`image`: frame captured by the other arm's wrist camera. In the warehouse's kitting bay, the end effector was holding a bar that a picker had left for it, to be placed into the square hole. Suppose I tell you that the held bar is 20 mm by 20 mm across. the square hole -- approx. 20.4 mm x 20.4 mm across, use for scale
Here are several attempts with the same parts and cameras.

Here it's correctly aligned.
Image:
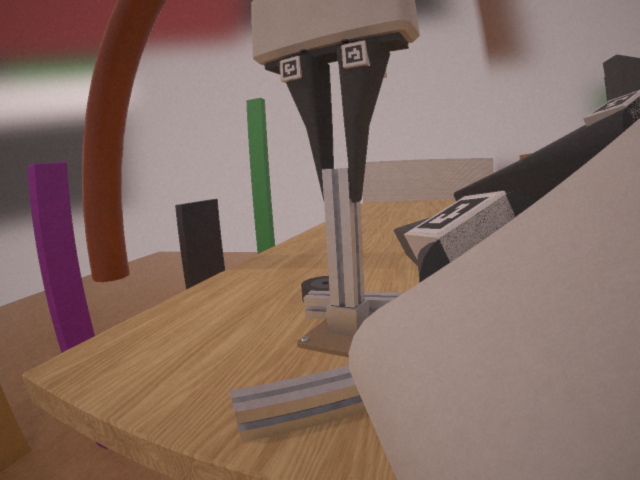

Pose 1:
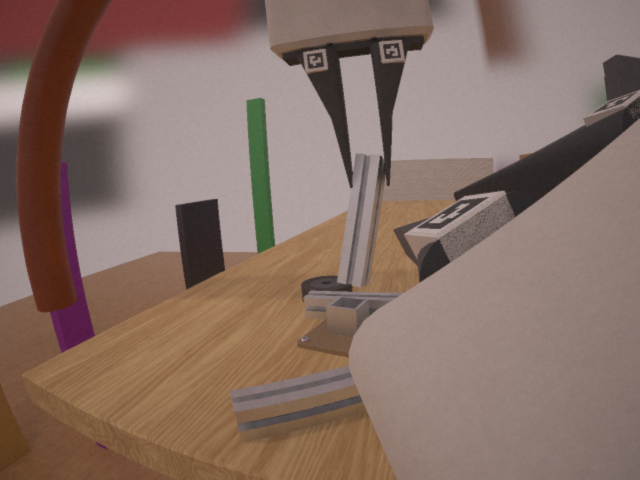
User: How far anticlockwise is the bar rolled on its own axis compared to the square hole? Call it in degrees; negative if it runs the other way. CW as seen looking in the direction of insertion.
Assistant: 1
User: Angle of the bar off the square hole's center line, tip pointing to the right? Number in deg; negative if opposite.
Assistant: -11
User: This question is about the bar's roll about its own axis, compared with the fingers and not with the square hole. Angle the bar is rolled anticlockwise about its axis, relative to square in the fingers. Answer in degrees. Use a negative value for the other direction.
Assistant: -17
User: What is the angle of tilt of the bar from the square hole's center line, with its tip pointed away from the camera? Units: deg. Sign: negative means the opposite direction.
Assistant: -7
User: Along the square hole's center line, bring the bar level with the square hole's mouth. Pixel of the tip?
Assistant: (354, 297)
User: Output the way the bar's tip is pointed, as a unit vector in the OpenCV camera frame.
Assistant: [-0.14, 0.99, 0.06]
